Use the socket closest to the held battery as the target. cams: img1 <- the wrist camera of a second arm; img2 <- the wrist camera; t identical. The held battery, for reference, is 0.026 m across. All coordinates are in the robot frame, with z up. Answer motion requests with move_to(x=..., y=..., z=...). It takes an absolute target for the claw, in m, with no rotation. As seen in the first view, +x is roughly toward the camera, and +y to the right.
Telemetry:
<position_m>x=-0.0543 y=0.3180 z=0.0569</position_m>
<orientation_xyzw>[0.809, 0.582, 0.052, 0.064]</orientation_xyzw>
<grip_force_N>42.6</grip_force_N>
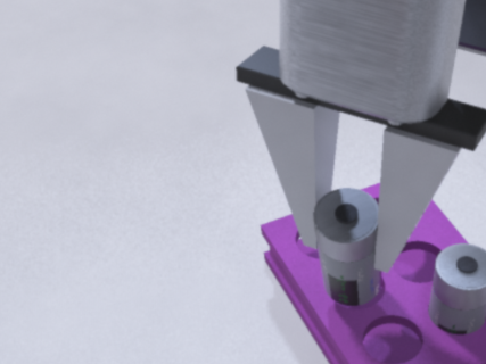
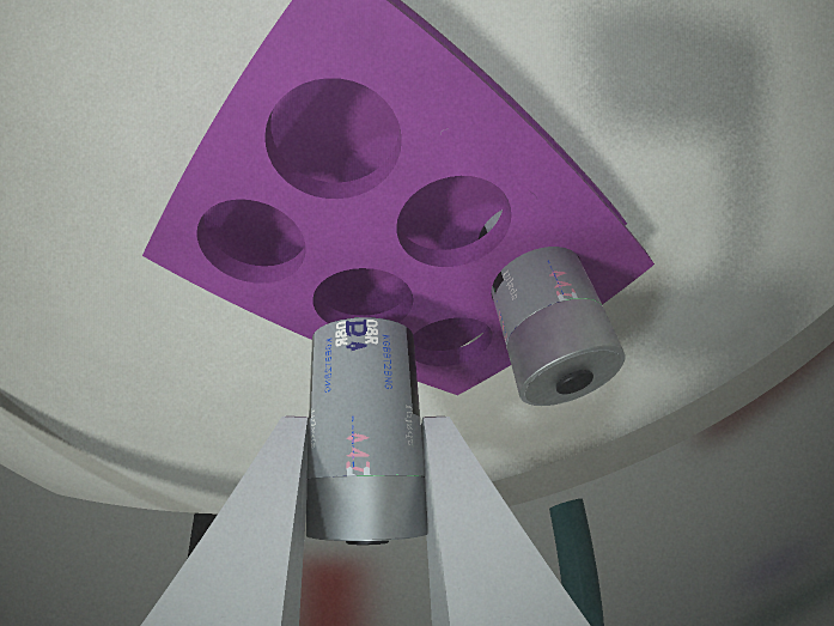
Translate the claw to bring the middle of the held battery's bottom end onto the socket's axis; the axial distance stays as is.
move_to(x=-0.0584, y=0.3195, z=0.0569)
